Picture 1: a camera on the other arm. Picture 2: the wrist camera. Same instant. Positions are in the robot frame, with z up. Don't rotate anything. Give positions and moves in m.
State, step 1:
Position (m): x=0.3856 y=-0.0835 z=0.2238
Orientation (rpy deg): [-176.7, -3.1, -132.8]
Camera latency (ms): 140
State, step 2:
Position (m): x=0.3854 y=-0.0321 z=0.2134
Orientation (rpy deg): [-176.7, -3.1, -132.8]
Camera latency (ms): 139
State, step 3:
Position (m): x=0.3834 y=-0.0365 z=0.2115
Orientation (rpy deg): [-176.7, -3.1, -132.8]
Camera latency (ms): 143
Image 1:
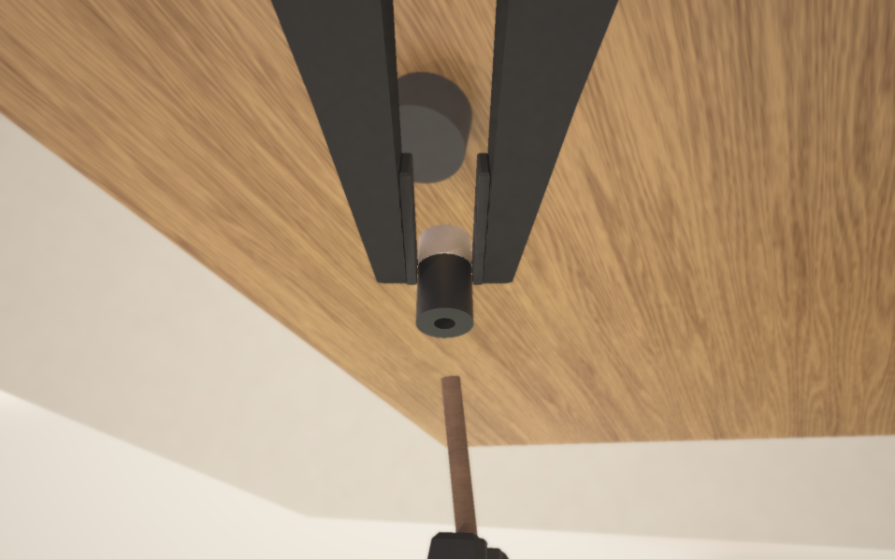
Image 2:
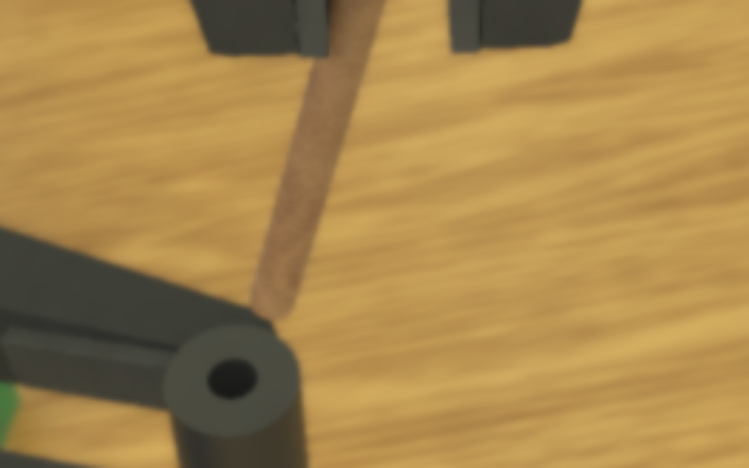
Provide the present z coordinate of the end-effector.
0.2115
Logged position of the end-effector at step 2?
x=0.3854 y=-0.0321 z=0.2134
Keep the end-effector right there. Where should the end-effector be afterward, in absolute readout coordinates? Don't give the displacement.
x=0.3834 y=-0.0365 z=0.2115
